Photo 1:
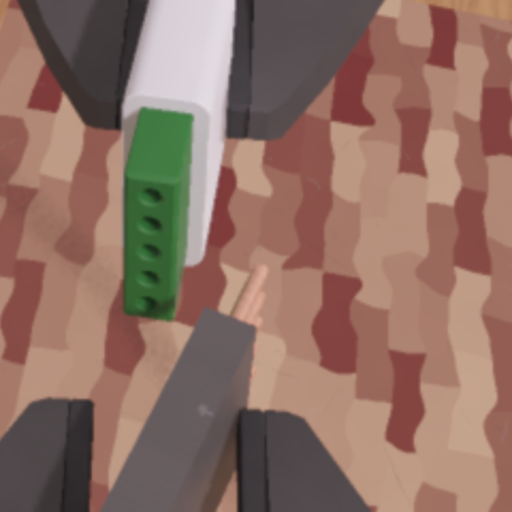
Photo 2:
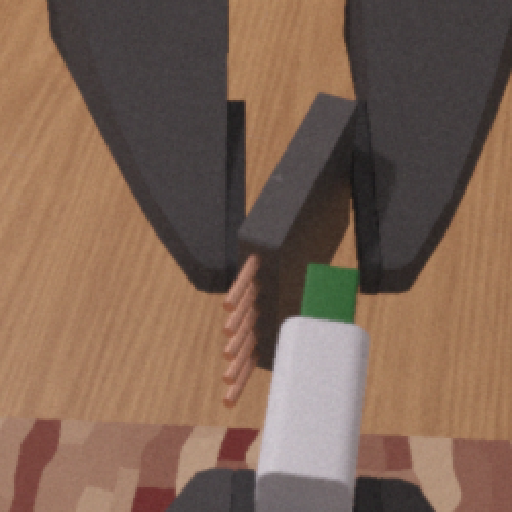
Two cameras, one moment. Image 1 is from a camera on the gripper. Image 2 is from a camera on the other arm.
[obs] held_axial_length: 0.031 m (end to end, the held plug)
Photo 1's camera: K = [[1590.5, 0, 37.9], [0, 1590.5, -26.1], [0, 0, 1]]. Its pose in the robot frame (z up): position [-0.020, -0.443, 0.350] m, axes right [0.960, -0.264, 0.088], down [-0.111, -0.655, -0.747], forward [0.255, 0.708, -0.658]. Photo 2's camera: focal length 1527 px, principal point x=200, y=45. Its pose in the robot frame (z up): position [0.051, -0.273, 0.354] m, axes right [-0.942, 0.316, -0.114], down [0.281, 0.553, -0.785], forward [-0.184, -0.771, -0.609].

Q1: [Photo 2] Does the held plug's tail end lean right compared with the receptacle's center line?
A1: yes
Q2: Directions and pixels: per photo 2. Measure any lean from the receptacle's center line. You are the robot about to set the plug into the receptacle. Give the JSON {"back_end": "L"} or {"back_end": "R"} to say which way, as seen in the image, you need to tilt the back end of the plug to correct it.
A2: {"back_end": "L"}
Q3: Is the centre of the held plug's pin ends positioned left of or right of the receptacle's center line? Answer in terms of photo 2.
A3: left
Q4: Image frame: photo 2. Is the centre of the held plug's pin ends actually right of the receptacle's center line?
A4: no
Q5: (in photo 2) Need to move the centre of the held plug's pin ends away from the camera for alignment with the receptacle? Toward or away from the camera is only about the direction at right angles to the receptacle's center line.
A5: no
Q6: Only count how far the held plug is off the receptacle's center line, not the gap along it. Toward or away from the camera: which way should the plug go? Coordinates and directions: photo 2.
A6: Toward the camera
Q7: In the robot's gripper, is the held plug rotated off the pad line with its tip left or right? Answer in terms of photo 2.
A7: left
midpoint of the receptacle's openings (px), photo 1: x=149, y=252
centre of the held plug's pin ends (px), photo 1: x=255, y=319
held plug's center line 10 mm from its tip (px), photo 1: x=211, y=409
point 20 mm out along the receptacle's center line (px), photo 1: x=105, y=452
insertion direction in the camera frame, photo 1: [0.22, -0.63, 0.74]
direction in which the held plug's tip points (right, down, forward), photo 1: [0.45, -0.59, 0.67]
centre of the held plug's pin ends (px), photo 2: x=228, y=356
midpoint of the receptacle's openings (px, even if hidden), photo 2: x=328, y=331
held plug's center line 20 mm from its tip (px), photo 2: x=300, y=223
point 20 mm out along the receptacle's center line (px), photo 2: x=348, y=184
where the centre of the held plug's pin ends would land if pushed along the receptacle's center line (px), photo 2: x=228, y=360
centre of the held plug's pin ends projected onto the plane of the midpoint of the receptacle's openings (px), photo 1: x=255, y=315
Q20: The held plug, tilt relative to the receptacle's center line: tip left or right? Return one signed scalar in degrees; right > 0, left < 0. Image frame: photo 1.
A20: +14
